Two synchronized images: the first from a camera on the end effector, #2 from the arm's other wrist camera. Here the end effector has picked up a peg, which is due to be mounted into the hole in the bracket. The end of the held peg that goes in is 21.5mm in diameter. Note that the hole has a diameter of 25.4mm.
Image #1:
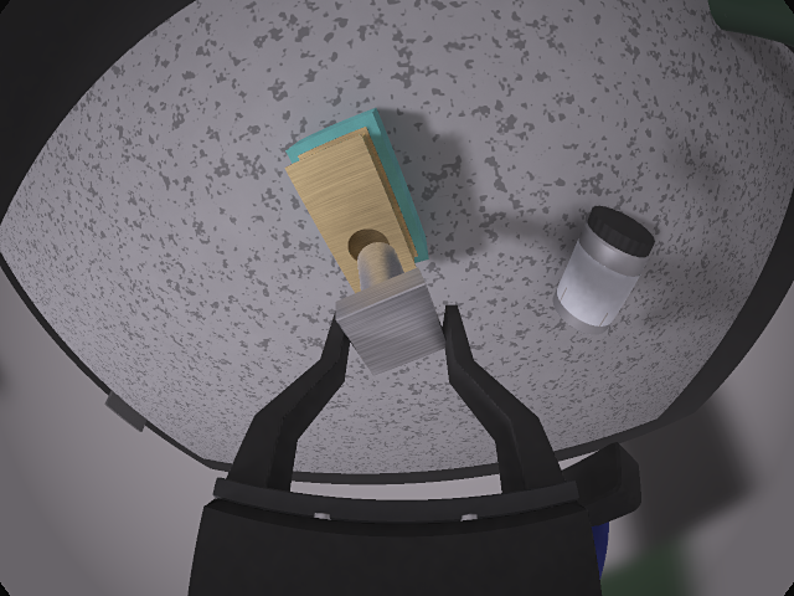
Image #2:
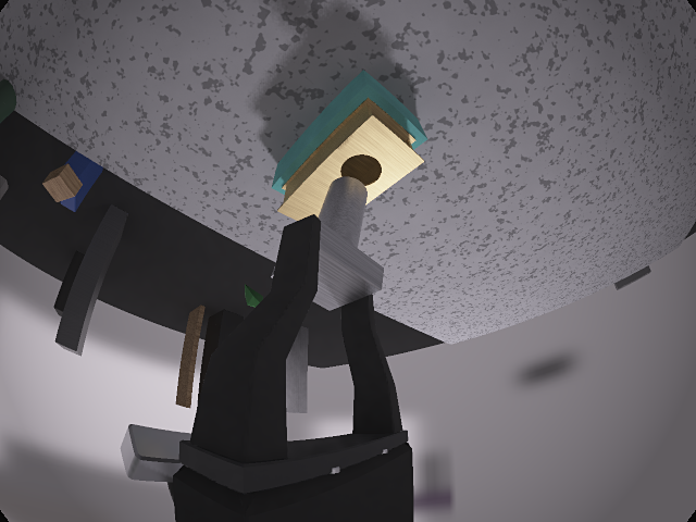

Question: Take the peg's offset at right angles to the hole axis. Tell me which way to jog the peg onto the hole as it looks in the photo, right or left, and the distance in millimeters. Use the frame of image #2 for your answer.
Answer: Right, 8.1 millimeters
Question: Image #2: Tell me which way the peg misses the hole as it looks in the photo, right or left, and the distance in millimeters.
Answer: Left, 8.1 millimeters
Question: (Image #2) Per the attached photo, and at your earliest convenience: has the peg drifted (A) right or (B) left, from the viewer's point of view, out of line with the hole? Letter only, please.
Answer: B
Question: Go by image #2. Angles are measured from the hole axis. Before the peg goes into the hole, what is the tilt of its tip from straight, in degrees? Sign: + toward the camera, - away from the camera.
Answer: -6°
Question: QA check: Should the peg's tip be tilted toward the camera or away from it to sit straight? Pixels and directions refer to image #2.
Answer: The tip should be tilted 6° toward the camera.
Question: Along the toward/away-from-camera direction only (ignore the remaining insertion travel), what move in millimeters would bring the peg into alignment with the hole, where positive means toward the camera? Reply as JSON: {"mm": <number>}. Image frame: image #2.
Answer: {"mm": -3.7}
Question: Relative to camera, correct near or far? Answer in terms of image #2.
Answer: Far
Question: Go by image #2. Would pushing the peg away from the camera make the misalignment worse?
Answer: No
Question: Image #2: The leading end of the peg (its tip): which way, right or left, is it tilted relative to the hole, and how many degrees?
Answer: Right, 11°
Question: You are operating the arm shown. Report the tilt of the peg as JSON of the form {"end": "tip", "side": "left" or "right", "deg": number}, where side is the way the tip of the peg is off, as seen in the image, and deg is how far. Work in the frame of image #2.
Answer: {"end": "tip", "side": "right", "deg": 11}
